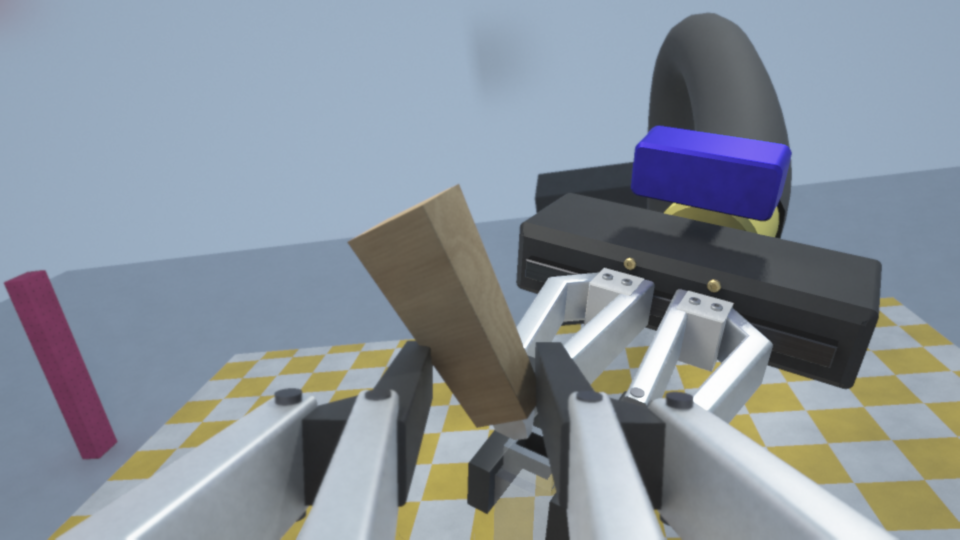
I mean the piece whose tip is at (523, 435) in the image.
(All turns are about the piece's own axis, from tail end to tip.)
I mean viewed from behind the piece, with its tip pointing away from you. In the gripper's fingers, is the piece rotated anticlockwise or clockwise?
clockwise
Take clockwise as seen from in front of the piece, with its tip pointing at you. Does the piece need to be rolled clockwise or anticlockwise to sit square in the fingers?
clockwise
